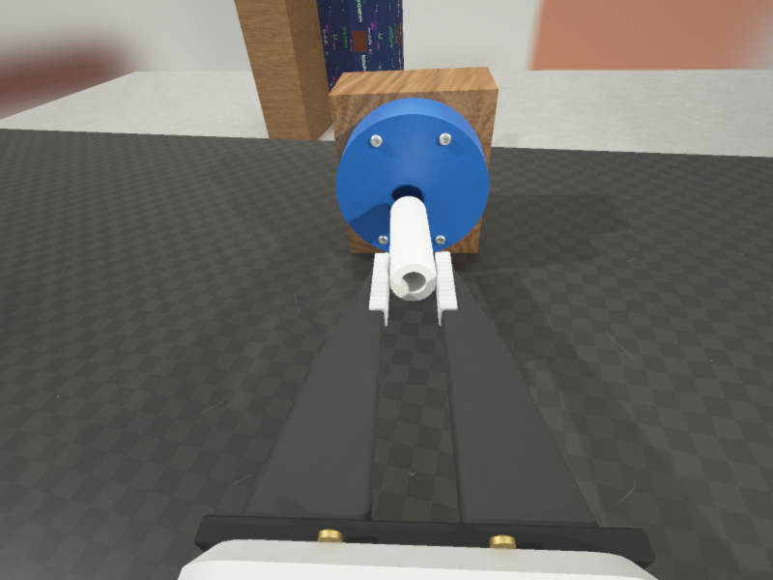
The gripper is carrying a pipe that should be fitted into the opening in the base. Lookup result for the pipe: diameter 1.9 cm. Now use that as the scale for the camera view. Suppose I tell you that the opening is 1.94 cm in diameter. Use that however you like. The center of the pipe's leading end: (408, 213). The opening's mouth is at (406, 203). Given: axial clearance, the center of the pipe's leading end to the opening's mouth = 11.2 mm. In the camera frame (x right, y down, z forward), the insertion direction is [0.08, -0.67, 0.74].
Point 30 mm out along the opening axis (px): (404, 233)
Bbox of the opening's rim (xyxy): [389, 187, 423, 218]
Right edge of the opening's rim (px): (423, 204)
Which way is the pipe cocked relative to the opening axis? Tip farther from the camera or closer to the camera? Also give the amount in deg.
Farther, 7°
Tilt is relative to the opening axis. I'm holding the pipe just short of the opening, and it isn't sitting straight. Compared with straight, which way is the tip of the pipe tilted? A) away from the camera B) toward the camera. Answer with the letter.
A
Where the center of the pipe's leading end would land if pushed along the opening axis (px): (409, 203)
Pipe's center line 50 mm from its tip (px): (411, 261)
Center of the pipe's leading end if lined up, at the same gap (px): (405, 213)
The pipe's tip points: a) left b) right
a
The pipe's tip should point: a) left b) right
b
